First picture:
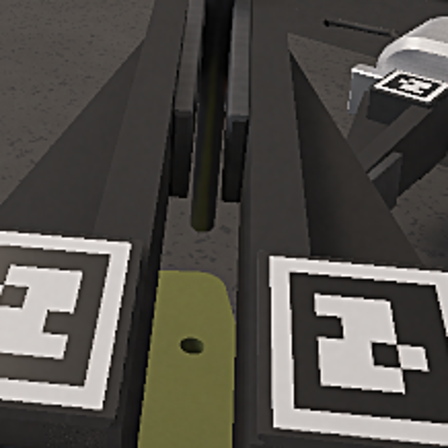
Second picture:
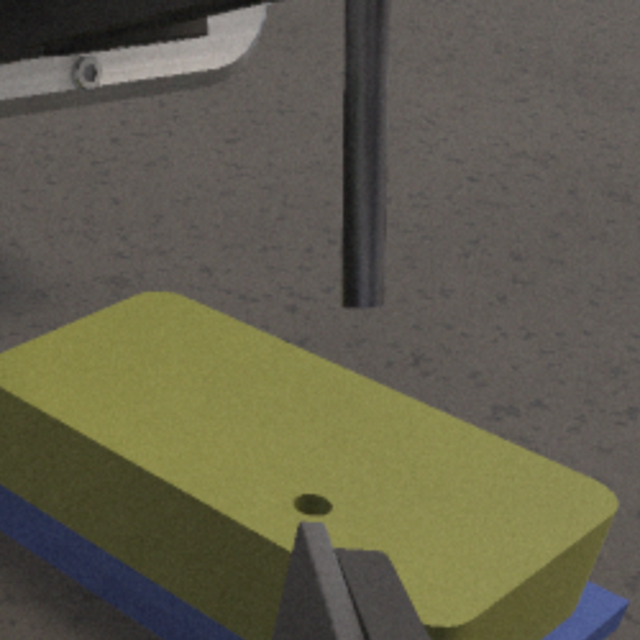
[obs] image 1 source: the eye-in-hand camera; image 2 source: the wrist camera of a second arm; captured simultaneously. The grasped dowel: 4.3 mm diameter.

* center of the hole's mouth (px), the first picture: (192, 345)
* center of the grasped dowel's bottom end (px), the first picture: (202, 223)
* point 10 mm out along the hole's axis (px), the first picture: (198, 298)
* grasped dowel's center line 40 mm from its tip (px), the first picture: (217, 28)
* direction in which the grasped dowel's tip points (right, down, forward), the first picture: [-0.04, 0.83, 0.56]
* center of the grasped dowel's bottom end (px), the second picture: (362, 304)
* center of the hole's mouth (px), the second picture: (312, 504)
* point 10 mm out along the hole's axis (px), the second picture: (328, 432)
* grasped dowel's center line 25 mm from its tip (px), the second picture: (367, 47)
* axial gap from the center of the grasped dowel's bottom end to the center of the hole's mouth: 25 mm
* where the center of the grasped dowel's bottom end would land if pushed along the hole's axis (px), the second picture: (318, 500)
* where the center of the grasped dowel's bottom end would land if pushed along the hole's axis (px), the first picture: (185, 345)
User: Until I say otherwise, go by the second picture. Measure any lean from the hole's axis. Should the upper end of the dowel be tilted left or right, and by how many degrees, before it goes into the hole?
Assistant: Right, 11.4 degrees
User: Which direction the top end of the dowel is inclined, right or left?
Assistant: It is inclined to the left.
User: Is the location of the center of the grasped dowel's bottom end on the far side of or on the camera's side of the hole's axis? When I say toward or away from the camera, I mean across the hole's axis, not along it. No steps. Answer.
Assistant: far side
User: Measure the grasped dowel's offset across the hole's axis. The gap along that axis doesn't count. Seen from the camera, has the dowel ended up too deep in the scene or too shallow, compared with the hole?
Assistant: Too deep
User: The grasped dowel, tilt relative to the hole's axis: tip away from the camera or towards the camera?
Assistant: towards
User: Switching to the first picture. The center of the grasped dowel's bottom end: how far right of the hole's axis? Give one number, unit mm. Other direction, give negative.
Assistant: -1
